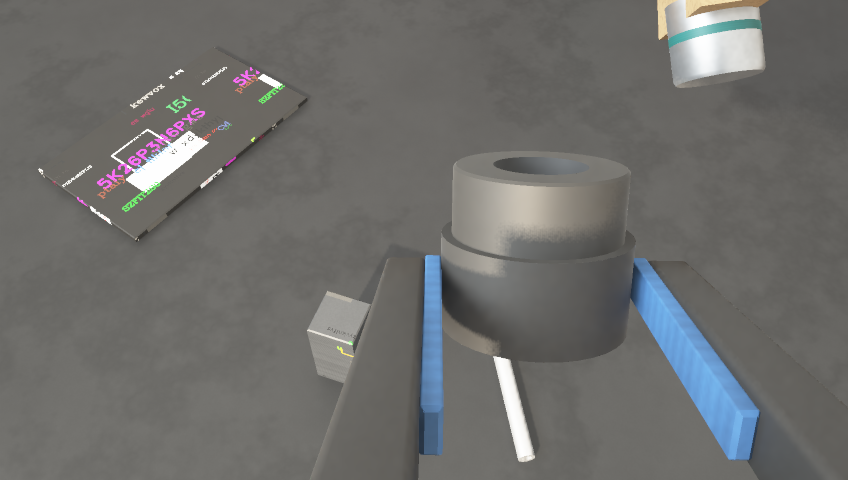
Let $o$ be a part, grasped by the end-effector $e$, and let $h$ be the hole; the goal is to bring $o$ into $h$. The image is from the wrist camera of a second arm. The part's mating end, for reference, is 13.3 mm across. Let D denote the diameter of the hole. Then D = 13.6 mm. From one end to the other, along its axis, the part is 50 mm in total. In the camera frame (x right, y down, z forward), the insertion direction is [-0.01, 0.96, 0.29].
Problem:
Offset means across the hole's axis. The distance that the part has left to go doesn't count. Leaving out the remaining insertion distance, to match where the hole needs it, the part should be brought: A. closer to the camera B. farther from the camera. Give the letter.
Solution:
A
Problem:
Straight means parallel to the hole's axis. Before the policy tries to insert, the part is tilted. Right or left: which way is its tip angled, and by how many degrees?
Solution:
Right, 12 degrees
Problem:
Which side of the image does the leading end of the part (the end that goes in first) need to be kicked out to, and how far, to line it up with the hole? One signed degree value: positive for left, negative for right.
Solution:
12°
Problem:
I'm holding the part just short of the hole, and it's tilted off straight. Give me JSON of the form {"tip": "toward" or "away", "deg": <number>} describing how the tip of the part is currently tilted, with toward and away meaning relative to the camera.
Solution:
{"tip": "toward", "deg": 11}
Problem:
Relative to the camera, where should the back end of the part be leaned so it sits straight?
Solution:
Toward the camera
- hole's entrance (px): x=540, y=165
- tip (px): x=719, y=79
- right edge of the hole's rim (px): x=589, y=168
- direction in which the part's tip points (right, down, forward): [0.14, 0.99, 0.04]
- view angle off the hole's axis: 79°
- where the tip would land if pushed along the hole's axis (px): x=709, y=152
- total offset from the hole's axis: 31 mm
